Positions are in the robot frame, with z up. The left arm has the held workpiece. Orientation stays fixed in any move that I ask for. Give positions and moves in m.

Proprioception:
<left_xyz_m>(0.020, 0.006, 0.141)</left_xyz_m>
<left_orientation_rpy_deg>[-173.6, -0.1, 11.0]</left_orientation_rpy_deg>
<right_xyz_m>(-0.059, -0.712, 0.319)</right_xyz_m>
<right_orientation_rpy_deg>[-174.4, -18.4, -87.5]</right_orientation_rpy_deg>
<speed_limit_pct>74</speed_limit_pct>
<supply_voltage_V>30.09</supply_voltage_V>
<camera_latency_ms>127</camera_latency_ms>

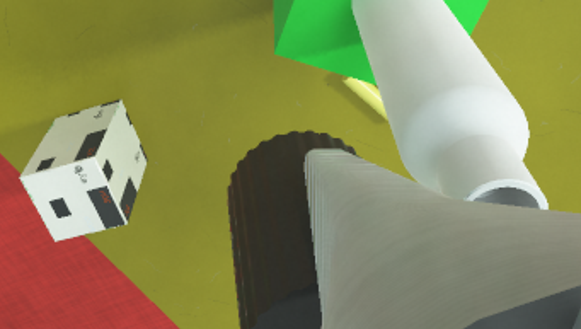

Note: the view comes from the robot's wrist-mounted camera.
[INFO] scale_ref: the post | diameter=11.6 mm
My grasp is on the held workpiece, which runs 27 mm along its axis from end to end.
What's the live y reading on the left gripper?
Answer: 0.006 m
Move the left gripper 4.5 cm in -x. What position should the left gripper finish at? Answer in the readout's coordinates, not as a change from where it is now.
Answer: (-0.025, 0.006, 0.141)
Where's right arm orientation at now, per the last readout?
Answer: [-174.4, -18.4, -87.5]
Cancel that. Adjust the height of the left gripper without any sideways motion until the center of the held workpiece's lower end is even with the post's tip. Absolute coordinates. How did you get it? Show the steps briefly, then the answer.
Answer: Now at (0.020, 0.006, 0.141)
Move by (0.000, 0.000, -0.005)
x: 0.020 + 0.000 = 0.020
y: 0.006 + 0.000 = 0.006
z: 0.141 - 0.005 = 0.136
=> (0.020, 0.006, 0.136)
